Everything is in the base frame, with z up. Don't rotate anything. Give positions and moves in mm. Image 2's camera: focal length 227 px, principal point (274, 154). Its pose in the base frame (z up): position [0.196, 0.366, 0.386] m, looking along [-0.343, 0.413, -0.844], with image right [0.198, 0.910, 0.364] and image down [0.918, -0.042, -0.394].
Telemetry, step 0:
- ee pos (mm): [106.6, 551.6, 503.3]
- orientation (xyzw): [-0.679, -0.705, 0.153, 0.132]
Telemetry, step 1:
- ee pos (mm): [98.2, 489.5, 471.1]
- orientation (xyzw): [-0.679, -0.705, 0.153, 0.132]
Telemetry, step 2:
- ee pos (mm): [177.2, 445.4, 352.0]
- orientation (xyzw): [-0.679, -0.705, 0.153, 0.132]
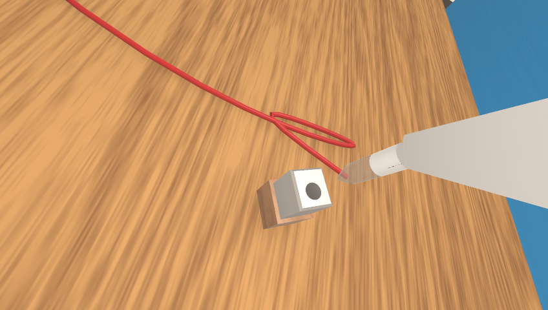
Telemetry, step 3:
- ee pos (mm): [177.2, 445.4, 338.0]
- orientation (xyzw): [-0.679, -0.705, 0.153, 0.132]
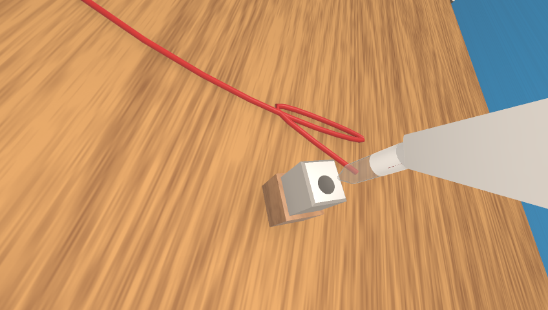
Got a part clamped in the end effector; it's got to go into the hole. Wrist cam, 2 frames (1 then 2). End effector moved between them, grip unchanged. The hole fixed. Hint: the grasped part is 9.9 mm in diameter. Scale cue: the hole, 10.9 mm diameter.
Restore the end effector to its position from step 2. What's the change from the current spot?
[0.0, 0.0, 14.0]
